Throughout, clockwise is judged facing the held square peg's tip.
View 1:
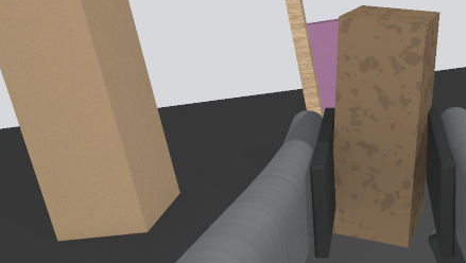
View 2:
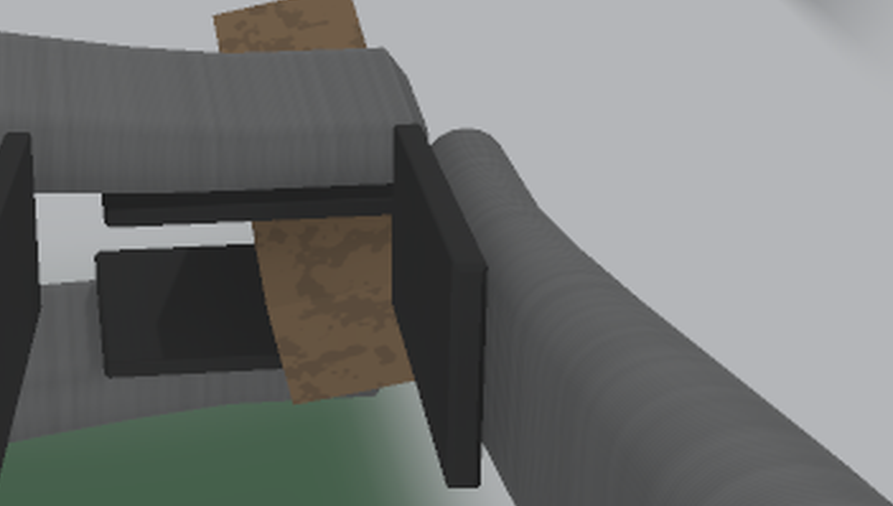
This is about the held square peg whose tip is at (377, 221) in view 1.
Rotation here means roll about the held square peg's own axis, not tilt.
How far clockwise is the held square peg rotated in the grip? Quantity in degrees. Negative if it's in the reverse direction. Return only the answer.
-14.2
